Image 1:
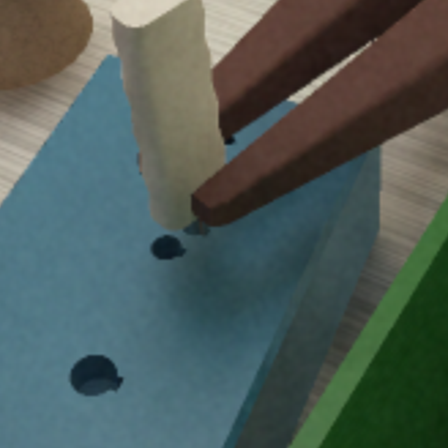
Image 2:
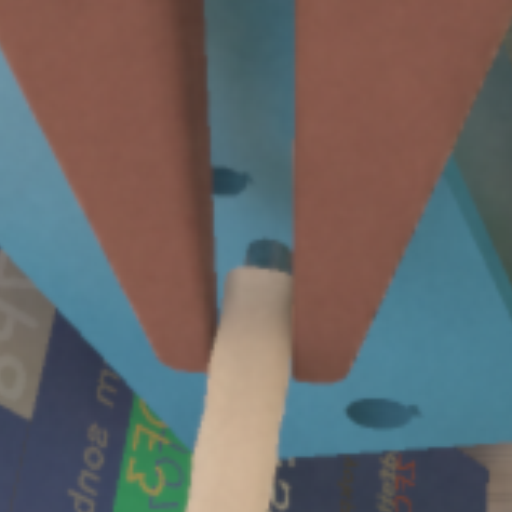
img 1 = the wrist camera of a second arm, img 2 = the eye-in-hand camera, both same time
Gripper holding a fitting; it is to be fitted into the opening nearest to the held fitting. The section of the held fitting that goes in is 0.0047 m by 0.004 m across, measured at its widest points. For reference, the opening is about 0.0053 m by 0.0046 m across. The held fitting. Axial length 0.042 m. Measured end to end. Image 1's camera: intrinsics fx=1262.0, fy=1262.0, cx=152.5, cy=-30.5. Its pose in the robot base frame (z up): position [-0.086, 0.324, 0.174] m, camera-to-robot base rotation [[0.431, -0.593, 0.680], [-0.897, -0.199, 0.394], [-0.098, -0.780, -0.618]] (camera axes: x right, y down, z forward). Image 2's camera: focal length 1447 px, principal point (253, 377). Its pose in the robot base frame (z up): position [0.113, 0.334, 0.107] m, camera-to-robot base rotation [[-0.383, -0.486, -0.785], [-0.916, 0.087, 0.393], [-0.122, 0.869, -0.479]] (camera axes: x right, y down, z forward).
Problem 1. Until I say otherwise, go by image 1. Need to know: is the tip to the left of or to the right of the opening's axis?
right

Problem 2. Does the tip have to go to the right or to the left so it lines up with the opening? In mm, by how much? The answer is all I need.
left, 4.6 mm

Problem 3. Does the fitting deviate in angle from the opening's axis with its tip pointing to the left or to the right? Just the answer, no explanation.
right

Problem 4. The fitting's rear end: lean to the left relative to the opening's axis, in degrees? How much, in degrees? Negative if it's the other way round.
2

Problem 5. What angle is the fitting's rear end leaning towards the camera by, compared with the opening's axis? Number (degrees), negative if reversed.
0

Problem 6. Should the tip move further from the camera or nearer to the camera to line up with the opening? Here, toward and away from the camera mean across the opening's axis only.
further

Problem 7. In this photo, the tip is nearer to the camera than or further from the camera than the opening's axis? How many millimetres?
nearer, 3.4 mm

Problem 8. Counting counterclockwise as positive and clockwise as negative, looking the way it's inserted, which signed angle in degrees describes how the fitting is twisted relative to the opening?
-26°
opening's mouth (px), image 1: (166, 247)
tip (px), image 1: (195, 224)
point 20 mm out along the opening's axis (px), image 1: (152, 153)
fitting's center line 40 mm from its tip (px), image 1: (156, 11)
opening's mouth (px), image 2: (221, 181)
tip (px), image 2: (269, 250)
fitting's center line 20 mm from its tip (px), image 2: (236, 454)
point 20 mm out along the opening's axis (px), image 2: (190, 368)
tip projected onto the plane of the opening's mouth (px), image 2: (280, 177)
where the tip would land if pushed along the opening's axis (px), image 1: (199, 261)

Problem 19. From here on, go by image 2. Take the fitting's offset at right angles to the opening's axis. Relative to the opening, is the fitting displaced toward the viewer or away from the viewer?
Toward the viewer

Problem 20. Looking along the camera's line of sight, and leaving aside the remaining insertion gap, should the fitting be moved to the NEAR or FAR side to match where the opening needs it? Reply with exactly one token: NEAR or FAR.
FAR

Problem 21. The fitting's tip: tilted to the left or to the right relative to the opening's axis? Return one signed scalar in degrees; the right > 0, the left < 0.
1
